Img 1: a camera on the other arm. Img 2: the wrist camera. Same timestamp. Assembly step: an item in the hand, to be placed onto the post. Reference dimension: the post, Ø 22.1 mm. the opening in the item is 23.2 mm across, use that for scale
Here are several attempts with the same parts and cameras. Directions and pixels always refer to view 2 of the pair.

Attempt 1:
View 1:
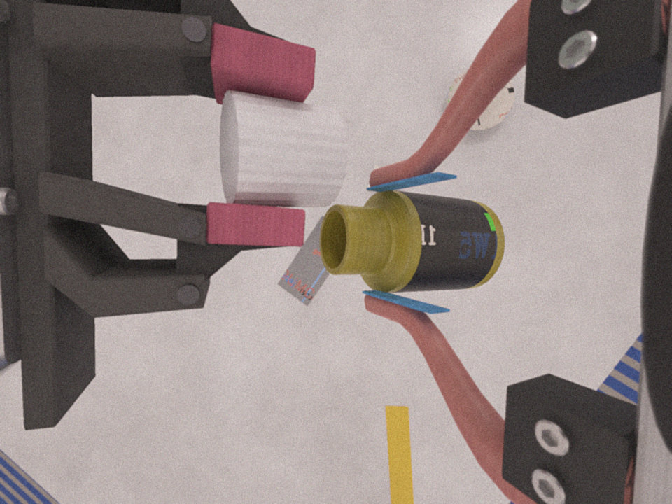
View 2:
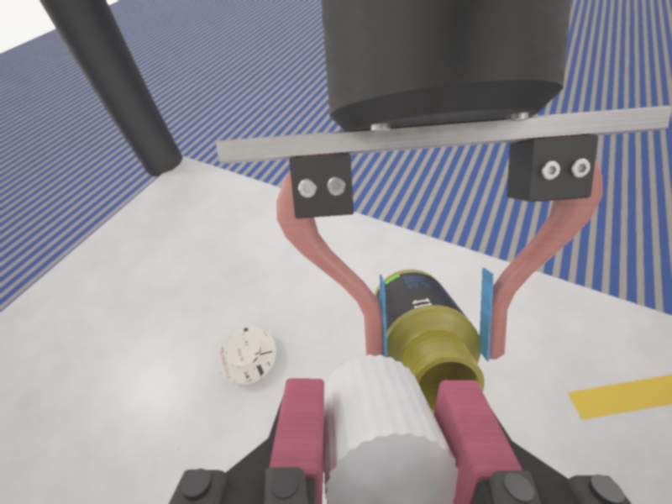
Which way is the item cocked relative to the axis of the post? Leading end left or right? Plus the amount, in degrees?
left, 5°
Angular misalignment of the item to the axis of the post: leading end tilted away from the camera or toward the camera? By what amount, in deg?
away, 1°
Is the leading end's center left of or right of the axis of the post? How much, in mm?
left, 22.7 mm
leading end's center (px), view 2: (370, 398)

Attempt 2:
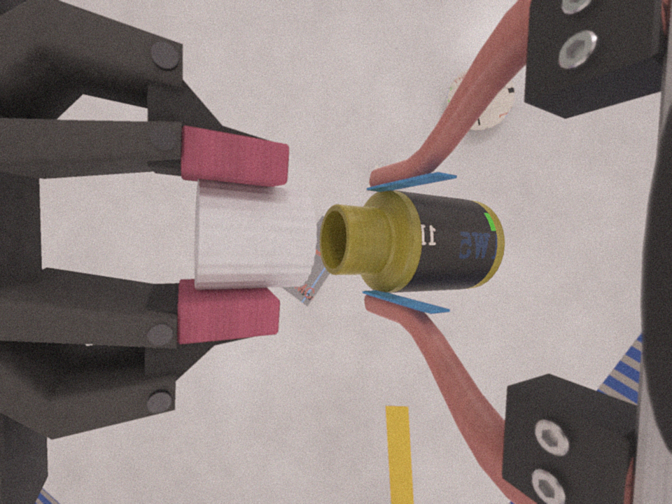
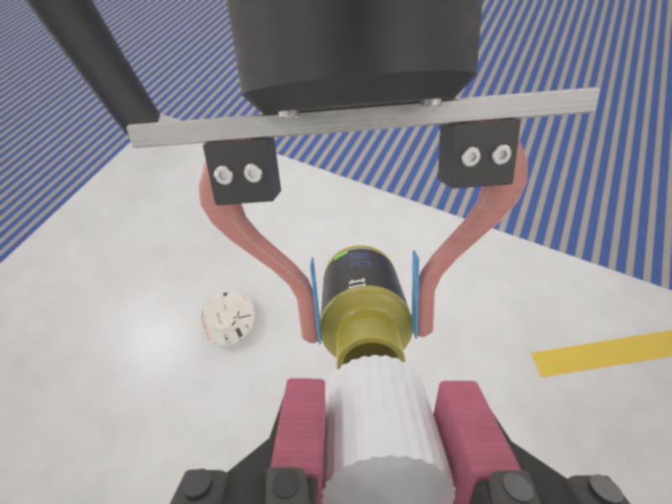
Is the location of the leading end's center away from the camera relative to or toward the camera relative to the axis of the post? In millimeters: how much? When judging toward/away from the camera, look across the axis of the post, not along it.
toward, 0.1 mm
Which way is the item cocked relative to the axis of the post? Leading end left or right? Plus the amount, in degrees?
0°
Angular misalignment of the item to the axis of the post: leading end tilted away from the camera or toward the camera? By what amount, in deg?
0°
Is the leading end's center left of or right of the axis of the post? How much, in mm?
0.0 mm
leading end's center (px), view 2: (374, 393)

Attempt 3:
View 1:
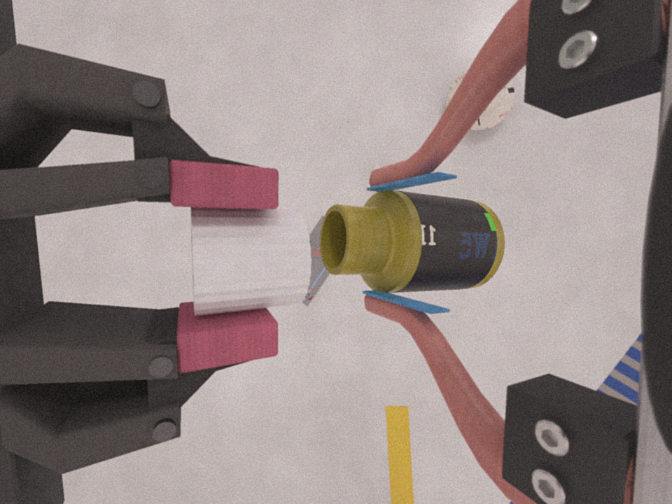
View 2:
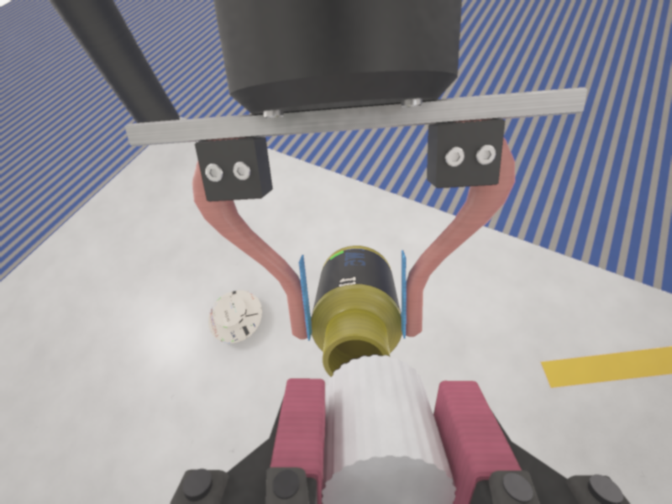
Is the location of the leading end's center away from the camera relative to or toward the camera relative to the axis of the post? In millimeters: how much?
away, 0.4 mm
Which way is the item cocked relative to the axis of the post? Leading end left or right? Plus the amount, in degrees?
left, 3°
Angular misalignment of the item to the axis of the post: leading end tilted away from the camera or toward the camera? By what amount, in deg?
toward, 1°
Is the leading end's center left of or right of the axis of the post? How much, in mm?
right, 5.3 mm
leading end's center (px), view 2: (374, 393)

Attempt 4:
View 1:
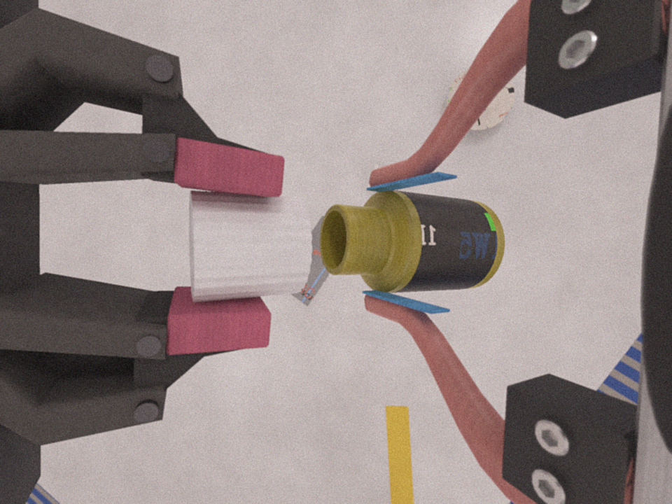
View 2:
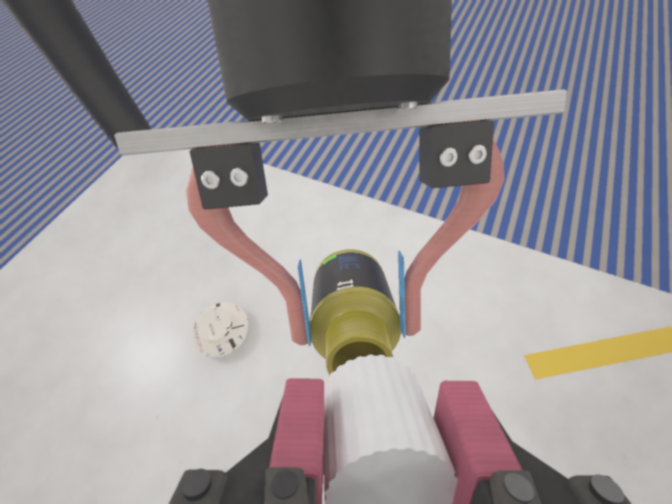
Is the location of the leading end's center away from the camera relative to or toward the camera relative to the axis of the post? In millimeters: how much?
away, 0.4 mm
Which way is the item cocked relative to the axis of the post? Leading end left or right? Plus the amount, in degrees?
left, 2°
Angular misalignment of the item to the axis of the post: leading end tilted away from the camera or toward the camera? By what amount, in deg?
away, 1°
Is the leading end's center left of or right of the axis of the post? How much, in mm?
right, 2.0 mm
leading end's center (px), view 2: (370, 395)

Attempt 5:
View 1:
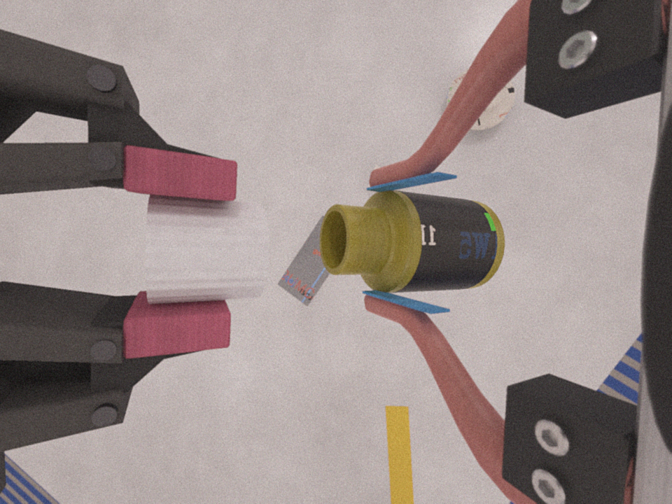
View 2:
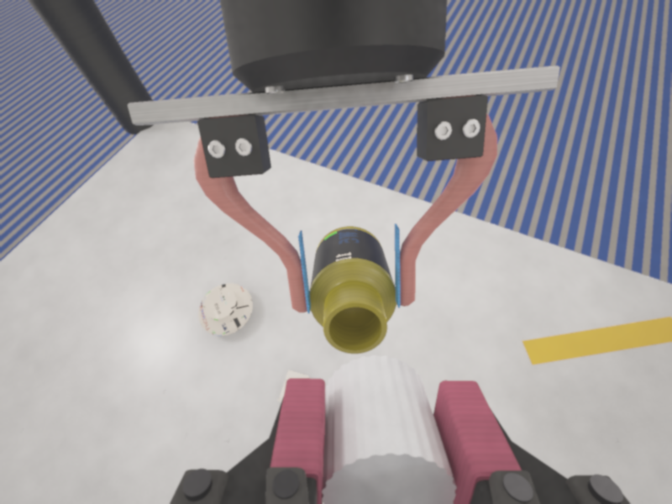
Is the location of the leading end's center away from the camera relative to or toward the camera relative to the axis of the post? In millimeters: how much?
away, 6.4 mm
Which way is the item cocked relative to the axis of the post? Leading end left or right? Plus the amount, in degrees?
0°
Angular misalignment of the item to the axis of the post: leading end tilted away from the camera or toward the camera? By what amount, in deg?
0°
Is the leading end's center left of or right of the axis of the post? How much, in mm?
right, 3.7 mm
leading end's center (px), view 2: (374, 394)

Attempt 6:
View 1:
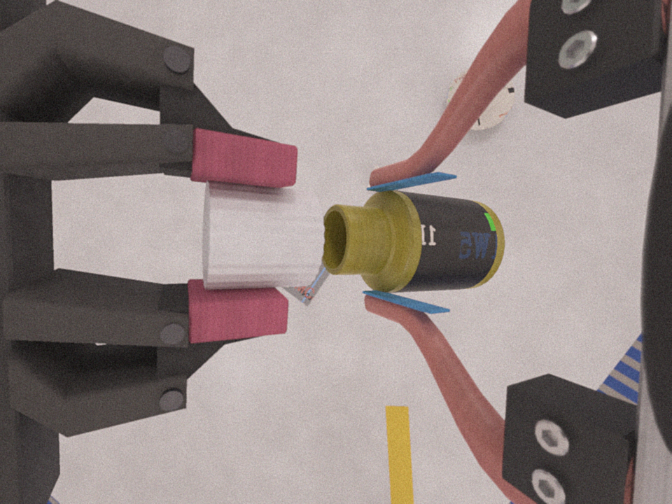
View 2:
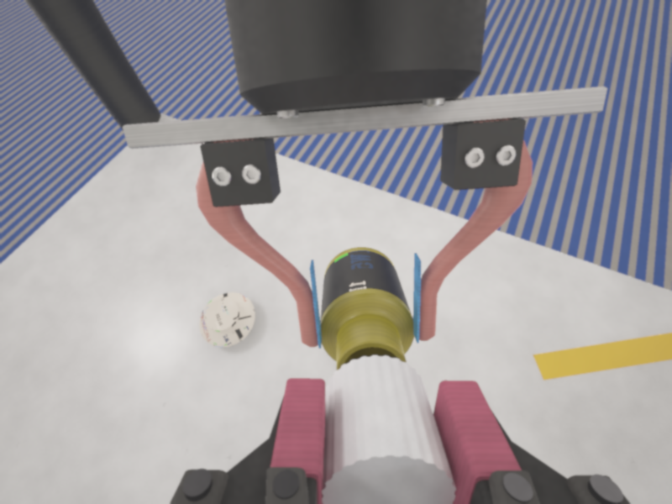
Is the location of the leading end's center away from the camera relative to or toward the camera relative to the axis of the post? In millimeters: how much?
0.0 mm
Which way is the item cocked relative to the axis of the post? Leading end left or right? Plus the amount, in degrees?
0°
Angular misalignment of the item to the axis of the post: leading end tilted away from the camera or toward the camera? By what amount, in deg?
0°
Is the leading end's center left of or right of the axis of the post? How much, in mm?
0.0 mm
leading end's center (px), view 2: (374, 393)
